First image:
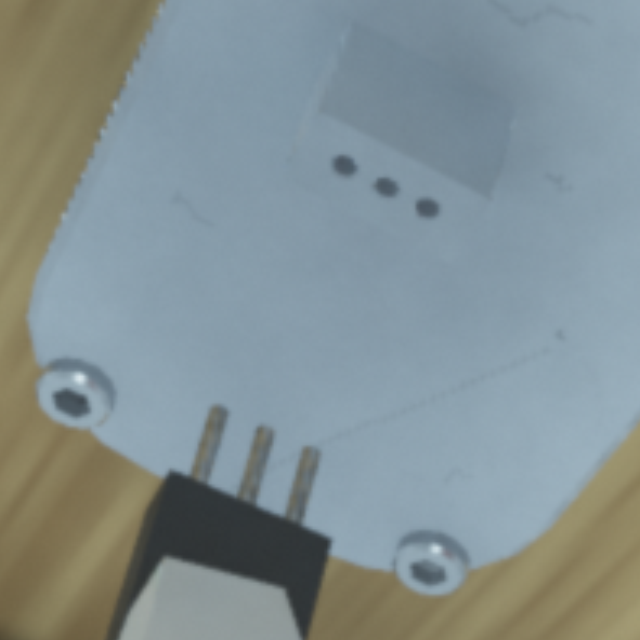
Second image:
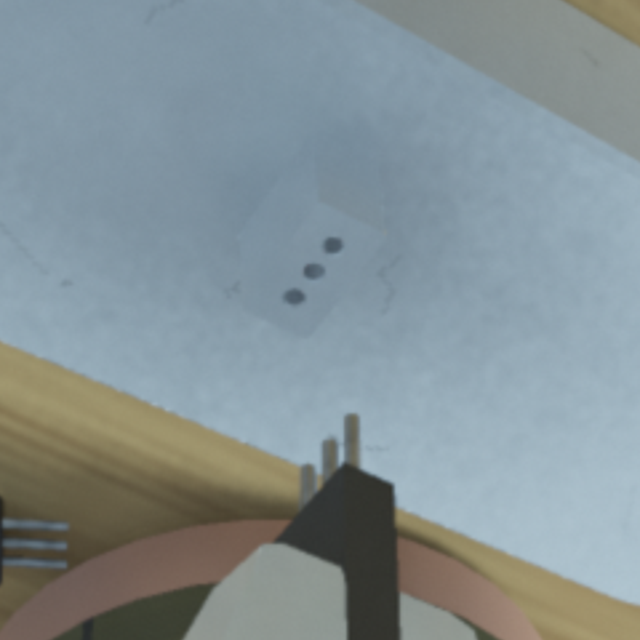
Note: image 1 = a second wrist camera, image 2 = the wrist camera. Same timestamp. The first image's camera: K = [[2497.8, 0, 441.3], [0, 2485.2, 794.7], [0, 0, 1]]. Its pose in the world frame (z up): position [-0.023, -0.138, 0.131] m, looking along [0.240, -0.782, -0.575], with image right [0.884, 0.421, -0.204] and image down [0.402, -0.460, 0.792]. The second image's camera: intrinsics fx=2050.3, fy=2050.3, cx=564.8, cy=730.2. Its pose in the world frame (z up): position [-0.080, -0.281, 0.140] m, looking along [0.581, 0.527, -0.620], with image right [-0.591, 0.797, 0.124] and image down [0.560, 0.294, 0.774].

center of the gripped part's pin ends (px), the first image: x=265, y=432
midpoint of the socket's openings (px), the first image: x=386, y=188
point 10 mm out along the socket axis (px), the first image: x=344, y=313
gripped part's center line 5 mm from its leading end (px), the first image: x=244, y=507
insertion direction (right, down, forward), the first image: [0.20, -0.79, 0.58]
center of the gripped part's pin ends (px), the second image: x=329, y=444
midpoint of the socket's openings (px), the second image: x=313, y=272
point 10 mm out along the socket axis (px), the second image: x=320, y=370
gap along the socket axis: 1.91 cm
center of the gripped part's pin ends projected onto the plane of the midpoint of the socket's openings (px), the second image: x=314, y=249
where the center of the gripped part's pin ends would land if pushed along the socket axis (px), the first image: x=351, y=185

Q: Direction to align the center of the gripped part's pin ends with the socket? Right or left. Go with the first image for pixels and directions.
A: right

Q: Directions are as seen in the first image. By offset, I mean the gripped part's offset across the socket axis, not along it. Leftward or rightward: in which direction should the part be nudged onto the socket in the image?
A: Rightward

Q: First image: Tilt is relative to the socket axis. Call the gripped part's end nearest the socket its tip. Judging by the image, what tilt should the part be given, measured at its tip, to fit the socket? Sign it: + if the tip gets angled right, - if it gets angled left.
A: 2°

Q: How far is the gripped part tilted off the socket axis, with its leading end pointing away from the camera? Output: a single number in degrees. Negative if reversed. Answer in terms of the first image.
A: -2

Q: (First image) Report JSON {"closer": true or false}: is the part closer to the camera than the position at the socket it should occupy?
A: {"closer": false}

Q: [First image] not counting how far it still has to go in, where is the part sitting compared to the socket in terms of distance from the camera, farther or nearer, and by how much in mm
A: farther, 0.6 mm
